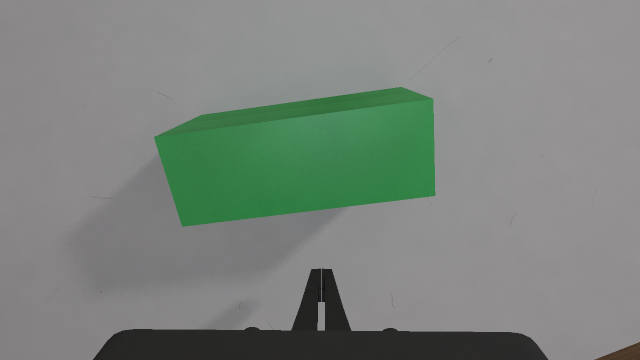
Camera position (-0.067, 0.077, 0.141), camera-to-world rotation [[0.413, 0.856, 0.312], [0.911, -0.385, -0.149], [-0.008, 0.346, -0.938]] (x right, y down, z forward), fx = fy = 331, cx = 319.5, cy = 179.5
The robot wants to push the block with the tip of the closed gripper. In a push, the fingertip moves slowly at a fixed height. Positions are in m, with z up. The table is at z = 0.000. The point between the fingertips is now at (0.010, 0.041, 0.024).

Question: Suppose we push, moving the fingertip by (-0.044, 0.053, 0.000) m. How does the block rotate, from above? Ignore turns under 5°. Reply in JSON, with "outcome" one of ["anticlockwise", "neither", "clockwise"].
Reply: {"outcome": "anticlockwise"}

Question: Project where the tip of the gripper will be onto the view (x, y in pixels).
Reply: (407, 126)

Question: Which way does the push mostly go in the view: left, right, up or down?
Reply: up
